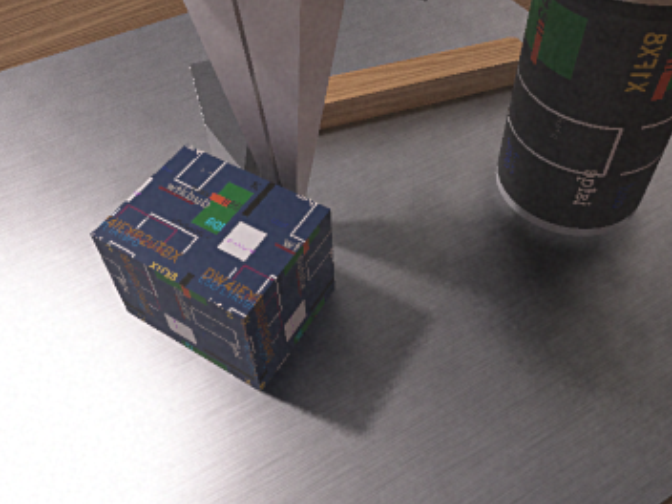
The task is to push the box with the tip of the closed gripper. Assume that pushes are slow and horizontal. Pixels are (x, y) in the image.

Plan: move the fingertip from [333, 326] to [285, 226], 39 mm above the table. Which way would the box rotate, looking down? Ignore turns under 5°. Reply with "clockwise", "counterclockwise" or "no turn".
counterclockwise
